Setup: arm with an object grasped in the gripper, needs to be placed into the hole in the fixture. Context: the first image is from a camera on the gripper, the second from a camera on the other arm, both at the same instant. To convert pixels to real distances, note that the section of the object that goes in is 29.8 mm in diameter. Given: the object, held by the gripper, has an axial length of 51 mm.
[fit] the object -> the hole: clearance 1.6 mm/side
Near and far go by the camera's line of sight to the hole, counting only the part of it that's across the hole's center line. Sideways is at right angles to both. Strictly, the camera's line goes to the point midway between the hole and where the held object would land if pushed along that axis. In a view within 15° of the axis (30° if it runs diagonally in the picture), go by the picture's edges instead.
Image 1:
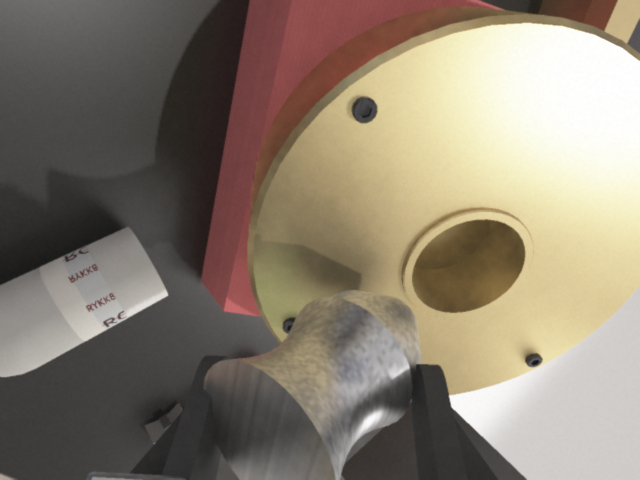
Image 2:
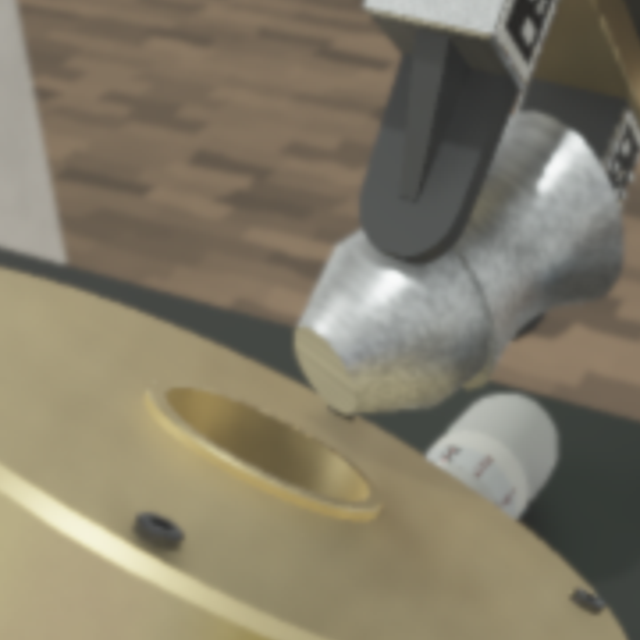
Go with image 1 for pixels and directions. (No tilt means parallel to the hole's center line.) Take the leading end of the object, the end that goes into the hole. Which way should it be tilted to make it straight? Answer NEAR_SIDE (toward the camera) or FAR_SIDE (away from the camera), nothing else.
NEAR_SIDE
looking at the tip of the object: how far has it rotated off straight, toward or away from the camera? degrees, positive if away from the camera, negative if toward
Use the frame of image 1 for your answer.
+32°
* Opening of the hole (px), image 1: [468, 269]
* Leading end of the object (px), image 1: [391, 321]
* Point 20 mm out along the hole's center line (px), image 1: [501, 317]
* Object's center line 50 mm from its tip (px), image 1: [266, 438]
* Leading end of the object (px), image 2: [324, 370]
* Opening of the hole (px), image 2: [269, 442]
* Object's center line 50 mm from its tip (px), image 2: [548, 214]
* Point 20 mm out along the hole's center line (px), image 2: [329, 313]
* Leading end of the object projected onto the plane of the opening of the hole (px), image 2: [302, 418]
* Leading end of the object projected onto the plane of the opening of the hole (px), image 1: [384, 301]
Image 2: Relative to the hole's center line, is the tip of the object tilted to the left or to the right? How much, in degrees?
Left, 28°
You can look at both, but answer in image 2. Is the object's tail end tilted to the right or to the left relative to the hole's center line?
Right
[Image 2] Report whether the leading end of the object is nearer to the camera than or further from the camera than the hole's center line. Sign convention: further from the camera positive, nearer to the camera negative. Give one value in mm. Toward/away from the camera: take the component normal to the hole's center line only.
25.7
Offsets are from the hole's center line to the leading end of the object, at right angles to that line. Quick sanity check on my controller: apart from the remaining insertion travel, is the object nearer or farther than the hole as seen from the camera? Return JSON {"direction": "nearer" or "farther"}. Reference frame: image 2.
{"direction": "farther"}
